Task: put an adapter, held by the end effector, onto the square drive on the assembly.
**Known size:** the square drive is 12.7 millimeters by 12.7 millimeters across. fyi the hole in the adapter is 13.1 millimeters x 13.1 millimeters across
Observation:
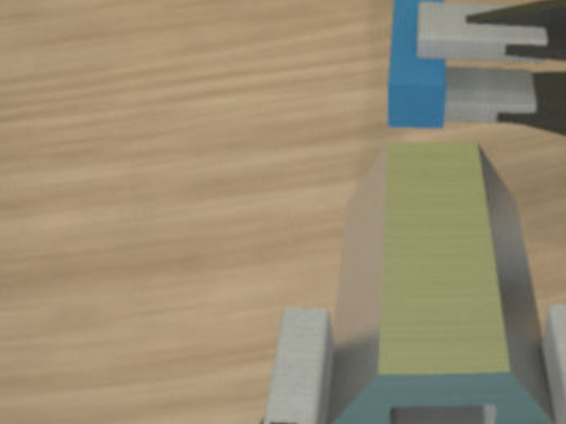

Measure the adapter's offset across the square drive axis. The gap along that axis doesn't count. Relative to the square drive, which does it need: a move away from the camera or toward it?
away
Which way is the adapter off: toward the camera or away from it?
Toward the camera, 7.8 mm.
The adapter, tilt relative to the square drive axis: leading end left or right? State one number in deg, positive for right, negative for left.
-1
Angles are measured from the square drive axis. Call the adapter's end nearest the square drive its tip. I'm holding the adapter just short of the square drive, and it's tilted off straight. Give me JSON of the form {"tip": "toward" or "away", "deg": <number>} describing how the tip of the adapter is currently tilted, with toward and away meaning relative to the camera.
{"tip": "away", "deg": 11}
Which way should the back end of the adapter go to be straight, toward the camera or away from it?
Away from the camera, by 11°.
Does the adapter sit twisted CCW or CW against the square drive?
It sits twisted 2° CCW.
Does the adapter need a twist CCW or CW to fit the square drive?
It needs a 2° twist CW.
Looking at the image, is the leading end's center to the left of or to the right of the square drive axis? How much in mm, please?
Right, 3.3 mm
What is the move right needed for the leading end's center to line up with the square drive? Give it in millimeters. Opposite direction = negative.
-3.3
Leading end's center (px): [431, 202]
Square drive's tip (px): [416, 107]
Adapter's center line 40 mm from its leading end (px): [439, 379]
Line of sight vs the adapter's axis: 38 deg
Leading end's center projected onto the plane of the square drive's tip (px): [431, 80]
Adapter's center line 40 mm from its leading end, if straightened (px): [430, 406]
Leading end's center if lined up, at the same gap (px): [413, 228]
